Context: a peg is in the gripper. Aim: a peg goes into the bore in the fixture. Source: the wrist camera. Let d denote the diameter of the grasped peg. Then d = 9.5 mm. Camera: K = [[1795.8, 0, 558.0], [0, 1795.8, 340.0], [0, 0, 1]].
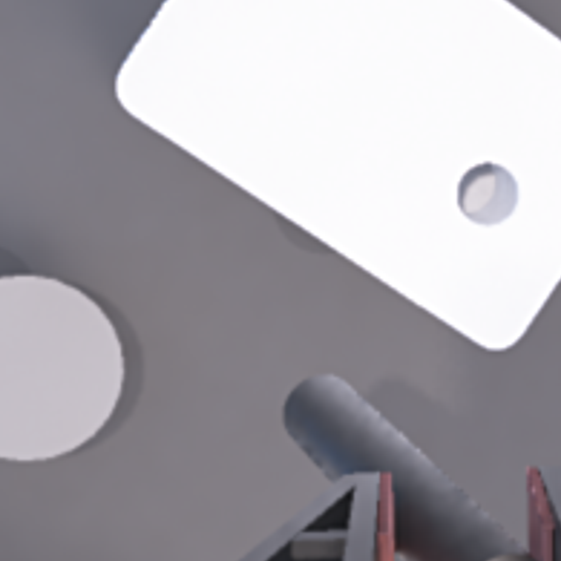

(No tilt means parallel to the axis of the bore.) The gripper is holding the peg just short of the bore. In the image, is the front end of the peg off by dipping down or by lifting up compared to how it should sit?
up
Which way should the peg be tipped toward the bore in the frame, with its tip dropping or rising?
dropping
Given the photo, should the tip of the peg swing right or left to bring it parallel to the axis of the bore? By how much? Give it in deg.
11.8° right
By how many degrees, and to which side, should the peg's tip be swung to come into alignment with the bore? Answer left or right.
11.8 degrees, right
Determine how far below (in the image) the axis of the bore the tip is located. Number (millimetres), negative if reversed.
20.9
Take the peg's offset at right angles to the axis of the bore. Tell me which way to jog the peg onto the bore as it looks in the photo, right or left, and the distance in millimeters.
Right, 31.5 millimeters
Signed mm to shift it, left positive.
-31.5 mm
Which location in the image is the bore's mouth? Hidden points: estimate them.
(488, 194)
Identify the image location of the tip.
(320, 411)
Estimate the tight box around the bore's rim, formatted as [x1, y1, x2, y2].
[456, 161, 520, 226]
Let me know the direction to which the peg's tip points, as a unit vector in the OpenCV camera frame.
[-0.42, -0.27, 0.87]
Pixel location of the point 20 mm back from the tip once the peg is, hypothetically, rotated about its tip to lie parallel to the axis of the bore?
(337, 449)
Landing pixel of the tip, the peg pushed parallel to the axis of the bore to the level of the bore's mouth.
(286, 336)
